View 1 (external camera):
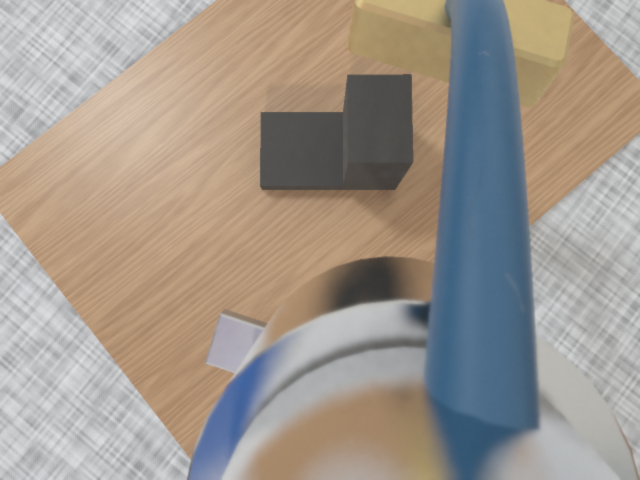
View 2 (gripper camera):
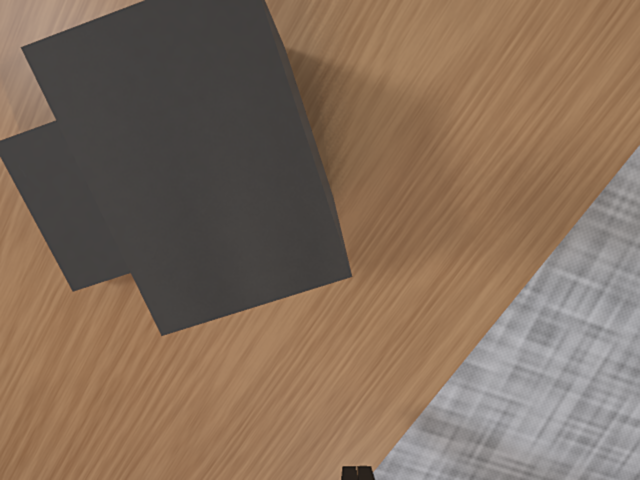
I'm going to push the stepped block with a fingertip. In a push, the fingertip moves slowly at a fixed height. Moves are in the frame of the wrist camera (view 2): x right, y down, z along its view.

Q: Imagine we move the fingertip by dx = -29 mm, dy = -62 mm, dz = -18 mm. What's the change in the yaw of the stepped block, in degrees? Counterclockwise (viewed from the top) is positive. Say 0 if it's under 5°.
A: 0
